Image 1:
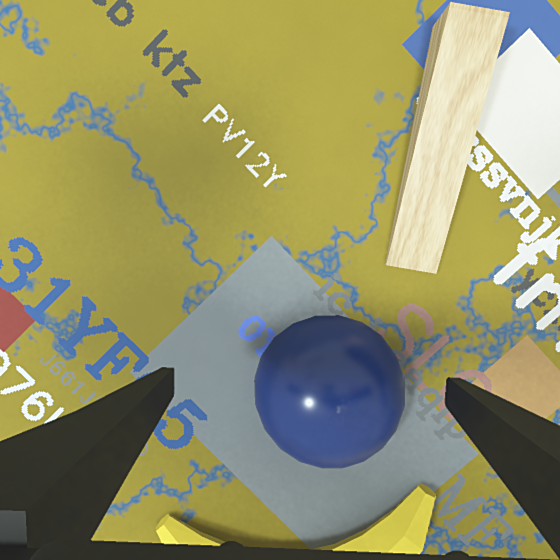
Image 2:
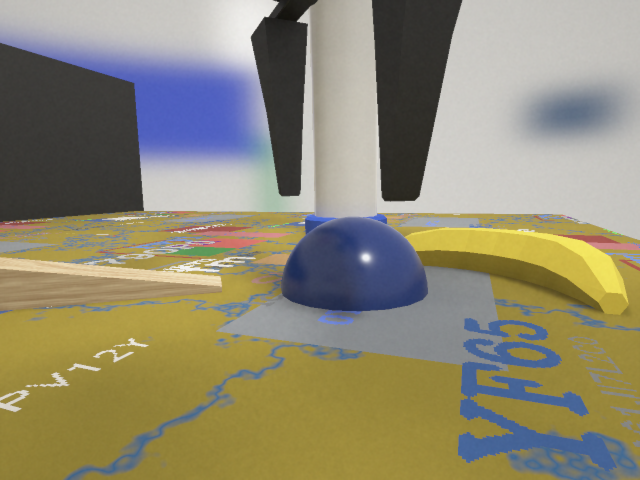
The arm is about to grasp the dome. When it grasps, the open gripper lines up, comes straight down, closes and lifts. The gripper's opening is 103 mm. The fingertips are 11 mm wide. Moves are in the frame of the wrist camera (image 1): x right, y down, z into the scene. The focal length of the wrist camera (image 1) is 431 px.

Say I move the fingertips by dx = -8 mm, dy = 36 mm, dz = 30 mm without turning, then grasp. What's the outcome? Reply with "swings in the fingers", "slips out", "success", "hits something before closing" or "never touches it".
slips out

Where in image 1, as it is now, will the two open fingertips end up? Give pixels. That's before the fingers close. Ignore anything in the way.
[173, 445] and [402, 453]

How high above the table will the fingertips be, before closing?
22 mm
